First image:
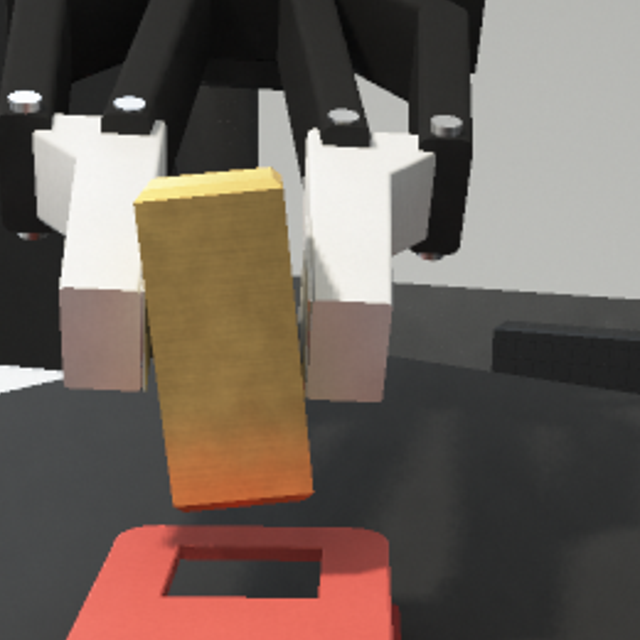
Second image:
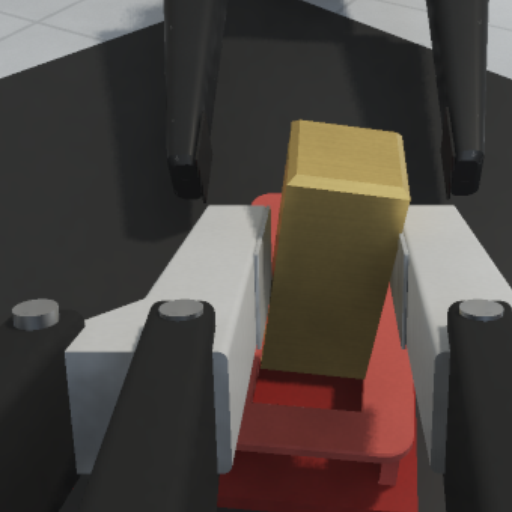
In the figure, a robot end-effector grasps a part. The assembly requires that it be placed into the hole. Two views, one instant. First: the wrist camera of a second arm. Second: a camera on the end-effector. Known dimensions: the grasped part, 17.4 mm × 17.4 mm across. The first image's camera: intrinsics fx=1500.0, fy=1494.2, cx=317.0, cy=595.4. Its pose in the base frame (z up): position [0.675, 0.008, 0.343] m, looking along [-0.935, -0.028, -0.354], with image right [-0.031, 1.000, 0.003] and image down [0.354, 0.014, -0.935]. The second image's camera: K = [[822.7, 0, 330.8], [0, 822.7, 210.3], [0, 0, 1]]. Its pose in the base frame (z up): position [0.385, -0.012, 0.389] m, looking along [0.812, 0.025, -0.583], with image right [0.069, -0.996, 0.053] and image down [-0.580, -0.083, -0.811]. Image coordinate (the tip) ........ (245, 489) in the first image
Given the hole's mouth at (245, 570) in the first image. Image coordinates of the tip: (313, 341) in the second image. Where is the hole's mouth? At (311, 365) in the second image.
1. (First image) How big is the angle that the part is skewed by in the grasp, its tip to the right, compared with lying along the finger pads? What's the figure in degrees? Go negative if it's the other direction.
9
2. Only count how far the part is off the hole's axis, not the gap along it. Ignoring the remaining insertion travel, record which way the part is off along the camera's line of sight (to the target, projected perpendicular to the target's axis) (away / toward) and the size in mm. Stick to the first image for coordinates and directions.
Away, 3.6 mm
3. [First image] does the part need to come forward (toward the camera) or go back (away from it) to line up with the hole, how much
forward, 3.6 mm
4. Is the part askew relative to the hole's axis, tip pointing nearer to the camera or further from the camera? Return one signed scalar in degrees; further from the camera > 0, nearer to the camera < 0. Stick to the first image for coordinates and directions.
0
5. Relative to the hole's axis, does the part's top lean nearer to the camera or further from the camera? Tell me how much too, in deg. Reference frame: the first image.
0°
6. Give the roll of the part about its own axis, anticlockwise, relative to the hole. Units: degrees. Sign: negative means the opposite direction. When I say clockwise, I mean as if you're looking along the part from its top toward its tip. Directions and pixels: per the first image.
4
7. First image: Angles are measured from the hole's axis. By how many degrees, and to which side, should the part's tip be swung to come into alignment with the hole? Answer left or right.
5 degrees, left
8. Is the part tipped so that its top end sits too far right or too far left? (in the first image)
left
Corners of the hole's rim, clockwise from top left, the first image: (179, 545), (322, 547), (318, 597), (161, 595)
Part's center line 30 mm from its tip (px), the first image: (218, 256)
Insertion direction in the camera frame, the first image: [0.00, 0.94, 0.35]
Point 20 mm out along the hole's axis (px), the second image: (316, 283)
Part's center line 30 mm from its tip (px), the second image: (339, 203)
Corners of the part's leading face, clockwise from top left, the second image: (272, 307), (354, 316), (356, 378), (267, 368)
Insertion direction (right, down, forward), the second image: [-0.05, 0.81, 0.58]
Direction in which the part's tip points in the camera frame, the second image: [-0.15, 0.80, 0.58]
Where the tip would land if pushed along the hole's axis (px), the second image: (310, 380)
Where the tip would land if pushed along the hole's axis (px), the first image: (246, 561)
